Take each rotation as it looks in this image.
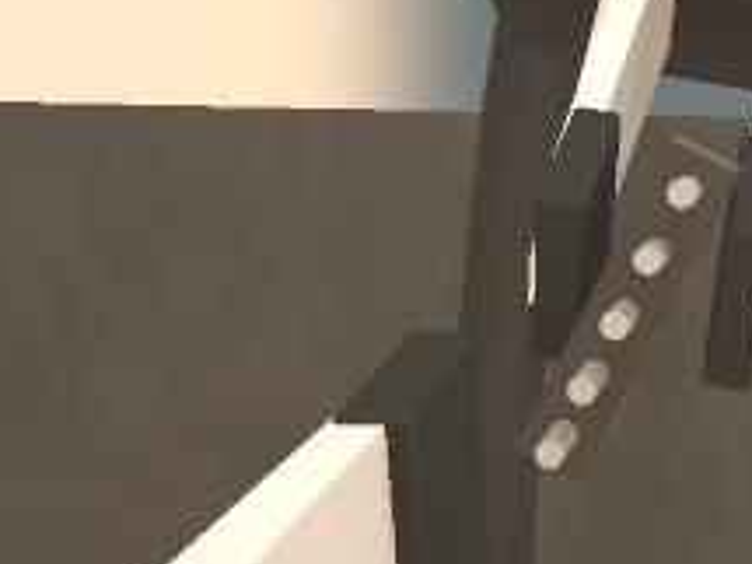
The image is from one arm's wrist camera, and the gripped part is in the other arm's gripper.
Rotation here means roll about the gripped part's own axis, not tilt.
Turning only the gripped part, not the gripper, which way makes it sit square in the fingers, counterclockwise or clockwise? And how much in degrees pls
18° counterclockwise
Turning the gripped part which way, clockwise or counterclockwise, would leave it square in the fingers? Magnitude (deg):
18° counterclockwise
